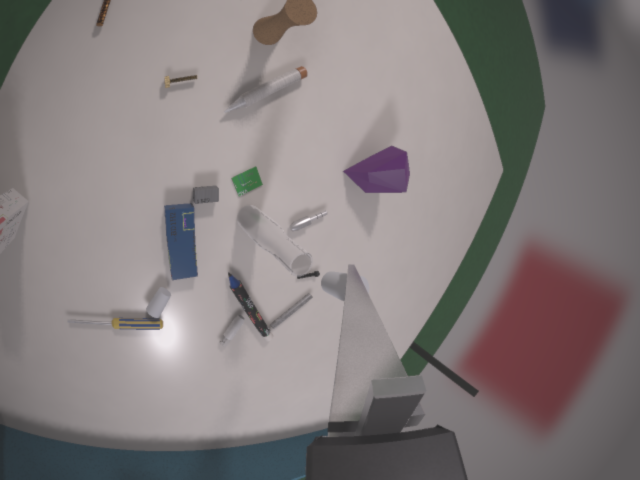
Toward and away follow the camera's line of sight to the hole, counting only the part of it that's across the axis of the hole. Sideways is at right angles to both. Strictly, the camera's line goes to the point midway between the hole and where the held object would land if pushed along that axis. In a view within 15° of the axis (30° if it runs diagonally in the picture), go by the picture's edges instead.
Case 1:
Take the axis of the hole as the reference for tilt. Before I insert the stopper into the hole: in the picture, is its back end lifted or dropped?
Lifted

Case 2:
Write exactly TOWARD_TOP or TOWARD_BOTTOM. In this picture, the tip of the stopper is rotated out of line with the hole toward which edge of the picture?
TOWARD_BOTTOM

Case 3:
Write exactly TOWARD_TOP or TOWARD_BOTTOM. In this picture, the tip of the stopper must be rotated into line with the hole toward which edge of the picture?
TOWARD_TOP

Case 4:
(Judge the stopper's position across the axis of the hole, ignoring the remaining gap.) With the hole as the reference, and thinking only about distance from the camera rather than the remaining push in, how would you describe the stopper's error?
Further from the camera than the target

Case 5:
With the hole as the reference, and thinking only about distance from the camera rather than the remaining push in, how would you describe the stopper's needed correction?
Closer to the camera

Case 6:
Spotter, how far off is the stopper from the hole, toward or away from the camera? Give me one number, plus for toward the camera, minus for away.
-5.1 mm

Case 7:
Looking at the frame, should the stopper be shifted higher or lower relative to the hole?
Lower

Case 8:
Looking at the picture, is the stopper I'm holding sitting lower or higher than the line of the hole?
higher

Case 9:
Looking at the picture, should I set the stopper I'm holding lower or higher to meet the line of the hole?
lower

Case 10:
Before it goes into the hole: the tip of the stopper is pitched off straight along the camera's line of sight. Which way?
Away from the lens
